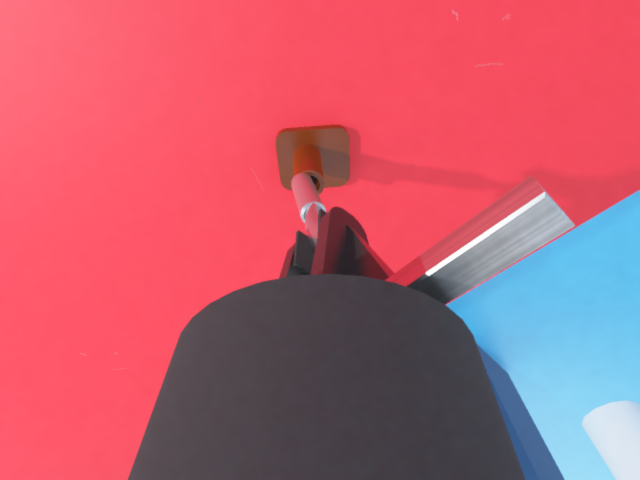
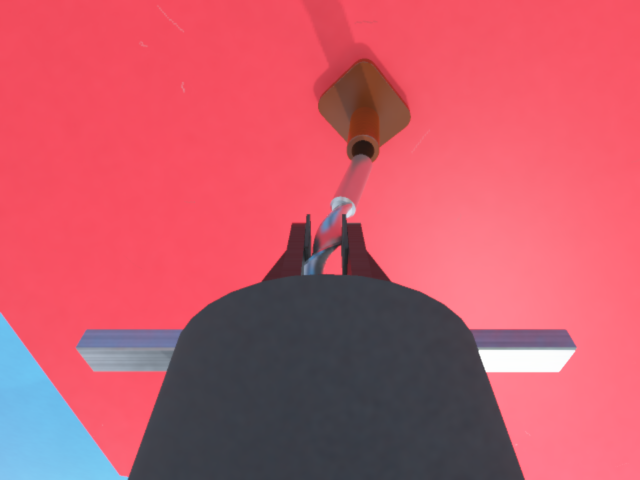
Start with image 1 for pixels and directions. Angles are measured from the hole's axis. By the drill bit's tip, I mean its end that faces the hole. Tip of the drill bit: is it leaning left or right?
Left.
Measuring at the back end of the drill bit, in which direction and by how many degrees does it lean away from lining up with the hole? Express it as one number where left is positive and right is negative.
-7°
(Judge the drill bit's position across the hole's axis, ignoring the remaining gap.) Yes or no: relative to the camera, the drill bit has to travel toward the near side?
No
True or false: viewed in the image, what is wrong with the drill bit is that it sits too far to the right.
False
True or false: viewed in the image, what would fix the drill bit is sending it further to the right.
True
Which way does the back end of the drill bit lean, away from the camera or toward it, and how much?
Toward the camera, 7 degrees.
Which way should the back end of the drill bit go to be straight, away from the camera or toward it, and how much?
Away from the camera, 7 degrees.
